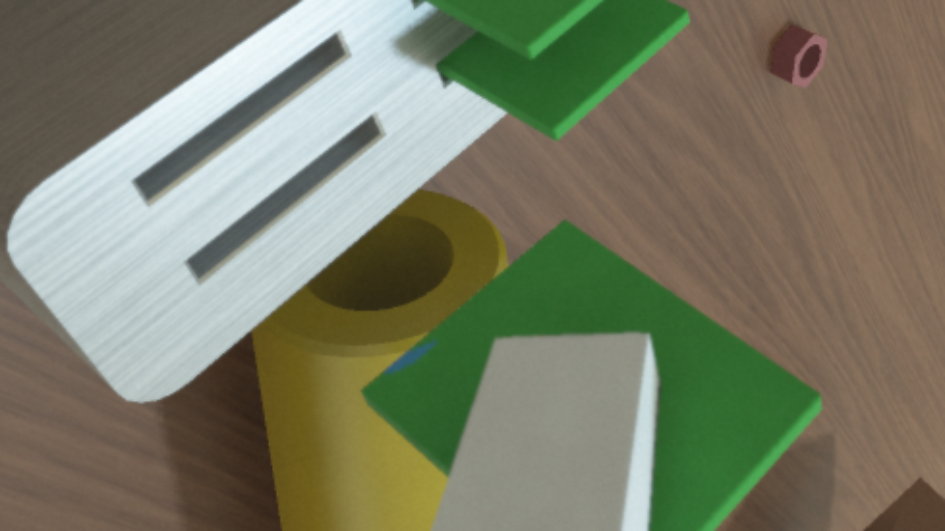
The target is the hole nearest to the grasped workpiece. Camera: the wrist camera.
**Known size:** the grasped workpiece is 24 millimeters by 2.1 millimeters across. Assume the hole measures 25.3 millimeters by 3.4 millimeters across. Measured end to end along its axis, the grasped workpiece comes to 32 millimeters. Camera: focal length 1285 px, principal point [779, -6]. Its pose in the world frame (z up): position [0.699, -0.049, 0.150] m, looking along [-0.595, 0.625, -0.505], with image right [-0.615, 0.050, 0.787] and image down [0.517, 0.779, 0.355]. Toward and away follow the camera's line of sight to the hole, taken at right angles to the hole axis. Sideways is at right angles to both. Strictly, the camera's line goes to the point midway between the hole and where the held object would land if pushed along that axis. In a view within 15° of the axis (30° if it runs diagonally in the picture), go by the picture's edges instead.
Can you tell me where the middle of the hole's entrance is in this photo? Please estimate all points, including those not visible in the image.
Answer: [248, 114]
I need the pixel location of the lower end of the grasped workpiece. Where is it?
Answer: [469, 305]
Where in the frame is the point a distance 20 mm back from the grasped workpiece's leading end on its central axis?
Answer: [622, 424]
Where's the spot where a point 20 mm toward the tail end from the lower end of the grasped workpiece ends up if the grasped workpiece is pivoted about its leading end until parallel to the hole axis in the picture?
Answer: [627, 419]
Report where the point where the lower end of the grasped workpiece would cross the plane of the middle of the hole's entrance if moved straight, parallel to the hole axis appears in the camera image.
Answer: [239, 140]
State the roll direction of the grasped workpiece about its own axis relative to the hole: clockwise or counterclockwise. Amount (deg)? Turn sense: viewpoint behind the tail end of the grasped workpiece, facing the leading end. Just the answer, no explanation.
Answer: 3° clockwise
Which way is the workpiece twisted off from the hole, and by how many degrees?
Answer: Clockwise, 3°
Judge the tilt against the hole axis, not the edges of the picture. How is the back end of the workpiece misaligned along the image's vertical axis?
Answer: Tilted down
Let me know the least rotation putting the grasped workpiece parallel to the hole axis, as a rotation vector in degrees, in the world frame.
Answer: [0, -2, 0]
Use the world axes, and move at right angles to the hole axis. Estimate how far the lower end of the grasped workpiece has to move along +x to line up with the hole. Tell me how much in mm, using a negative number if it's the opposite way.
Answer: -1.9
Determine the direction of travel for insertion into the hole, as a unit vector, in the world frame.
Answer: [0.00, 0.00, -1.00]
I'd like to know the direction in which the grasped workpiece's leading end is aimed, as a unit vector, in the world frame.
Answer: [-0.03, 0.00, -1.00]
